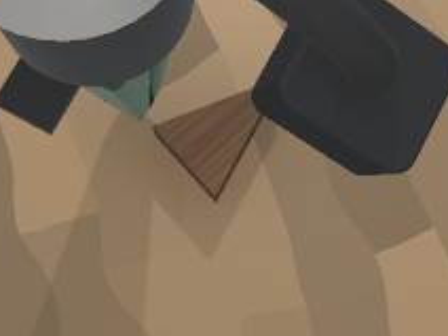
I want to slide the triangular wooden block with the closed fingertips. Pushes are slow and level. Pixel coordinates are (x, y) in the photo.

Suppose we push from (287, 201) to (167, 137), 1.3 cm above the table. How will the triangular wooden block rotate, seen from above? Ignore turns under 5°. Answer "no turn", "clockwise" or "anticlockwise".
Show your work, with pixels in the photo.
In the photo, it goes mostly left.
The center of mass is at (216, 137).
The push's line passes below the center of mass.
Pushing left, below the center of mass, turns it clockwise.
Answer: clockwise
